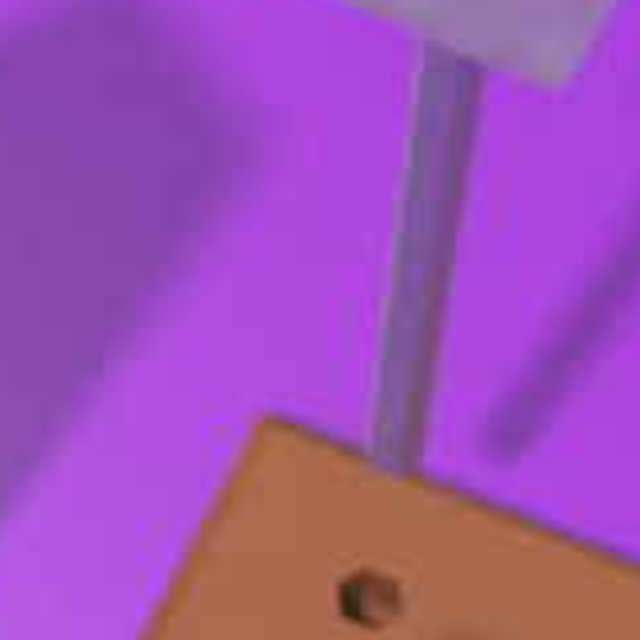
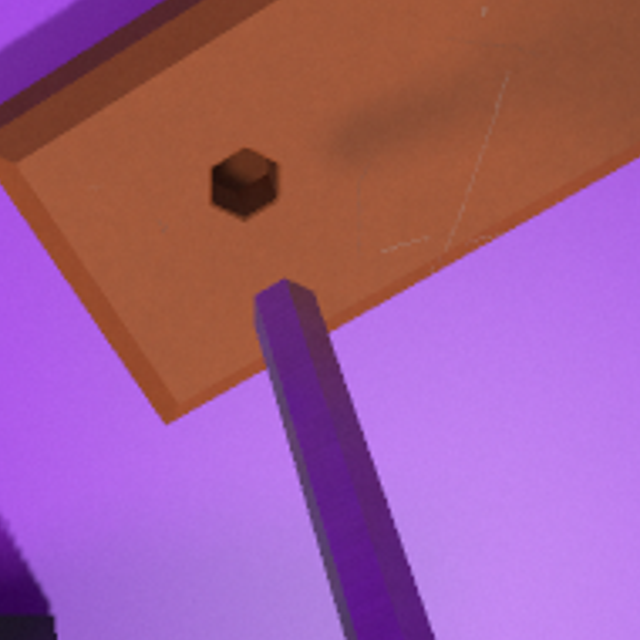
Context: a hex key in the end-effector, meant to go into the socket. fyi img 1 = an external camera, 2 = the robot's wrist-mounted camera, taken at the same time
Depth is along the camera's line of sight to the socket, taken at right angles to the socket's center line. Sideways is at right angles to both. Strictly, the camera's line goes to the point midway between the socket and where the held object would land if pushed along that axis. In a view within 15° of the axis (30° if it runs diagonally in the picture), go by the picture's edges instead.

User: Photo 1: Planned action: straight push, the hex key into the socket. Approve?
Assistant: Yes. It's lined up and straight, so slide it straight in.
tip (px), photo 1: (392, 454)
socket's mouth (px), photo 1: (370, 598)
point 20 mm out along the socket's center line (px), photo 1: (394, 438)
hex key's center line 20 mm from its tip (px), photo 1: (420, 265)
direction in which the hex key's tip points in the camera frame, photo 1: [-0.03, 0.50, 0.87]
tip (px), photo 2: (283, 306)
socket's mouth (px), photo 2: (244, 184)
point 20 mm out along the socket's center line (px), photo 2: (290, 326)
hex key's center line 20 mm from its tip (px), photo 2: (341, 488)
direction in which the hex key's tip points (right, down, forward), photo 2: [0.05, -0.53, 0.85]
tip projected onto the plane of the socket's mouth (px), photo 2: (243, 181)
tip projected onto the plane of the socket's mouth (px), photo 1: (371, 595)
